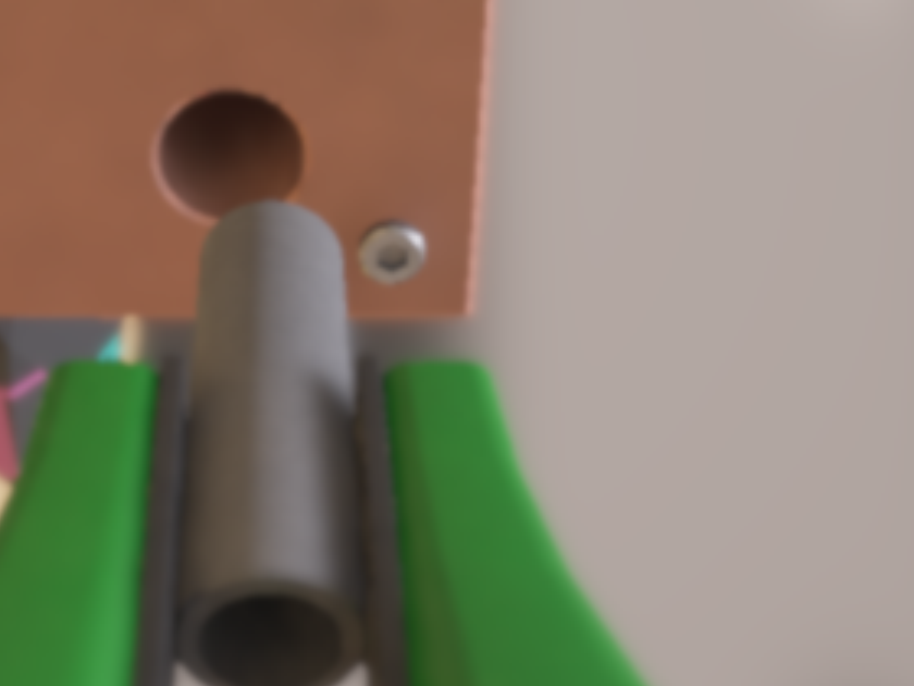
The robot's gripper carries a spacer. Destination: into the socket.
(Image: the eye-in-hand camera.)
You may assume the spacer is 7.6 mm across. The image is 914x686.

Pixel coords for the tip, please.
[270, 263]
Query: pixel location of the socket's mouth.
[231, 159]
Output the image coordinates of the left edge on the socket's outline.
[157, 157]
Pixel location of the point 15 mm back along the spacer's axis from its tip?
[270, 436]
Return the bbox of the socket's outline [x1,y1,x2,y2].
[158, 93, 304, 223]
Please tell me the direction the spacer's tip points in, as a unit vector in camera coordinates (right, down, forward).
[0.00, -0.43, 0.90]
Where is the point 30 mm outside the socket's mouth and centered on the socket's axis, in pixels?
[216, 479]
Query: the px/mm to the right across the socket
16.9
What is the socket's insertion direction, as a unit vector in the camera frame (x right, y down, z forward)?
[-0.01, -0.43, 0.91]
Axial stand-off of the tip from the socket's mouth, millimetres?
11.7 mm
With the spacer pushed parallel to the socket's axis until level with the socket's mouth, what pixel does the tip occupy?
[270, 161]
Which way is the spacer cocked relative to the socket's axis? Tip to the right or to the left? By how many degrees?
0°
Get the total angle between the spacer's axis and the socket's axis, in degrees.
0°
